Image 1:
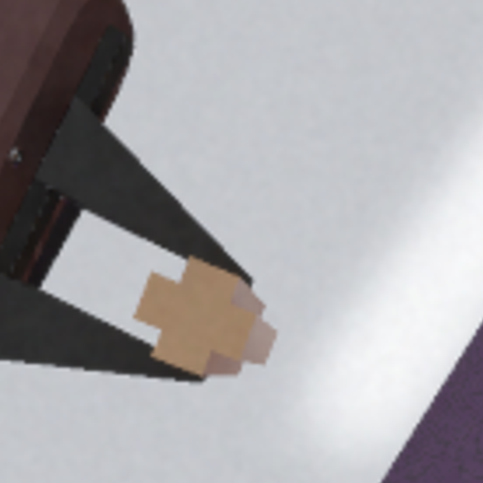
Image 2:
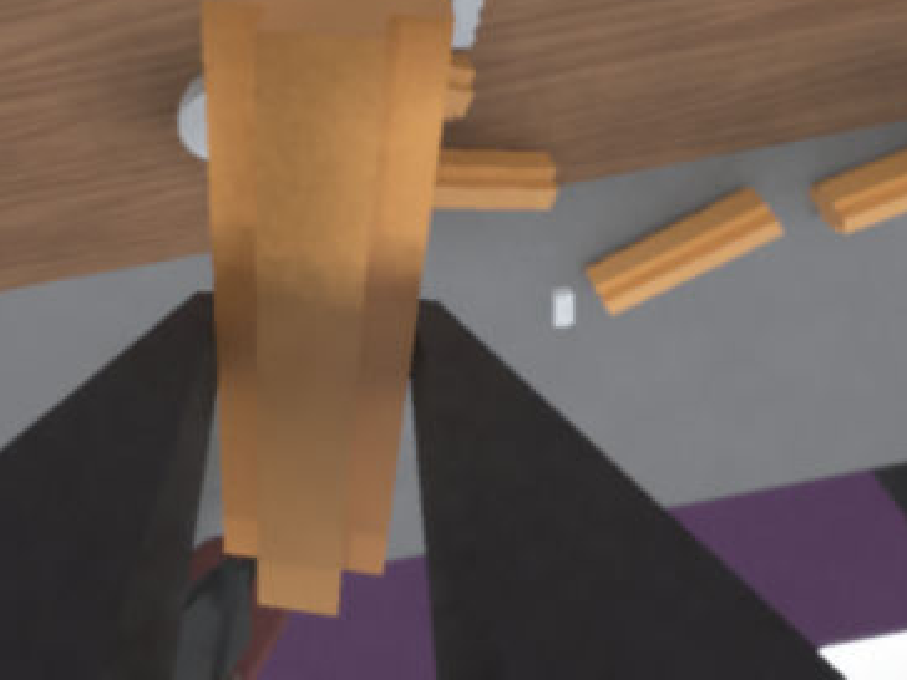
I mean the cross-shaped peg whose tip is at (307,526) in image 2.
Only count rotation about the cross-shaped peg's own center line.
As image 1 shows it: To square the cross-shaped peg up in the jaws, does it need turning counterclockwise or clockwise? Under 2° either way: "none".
clockwise

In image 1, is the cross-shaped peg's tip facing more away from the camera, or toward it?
toward

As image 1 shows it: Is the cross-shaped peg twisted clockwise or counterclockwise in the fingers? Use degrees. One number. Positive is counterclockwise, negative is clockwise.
+5
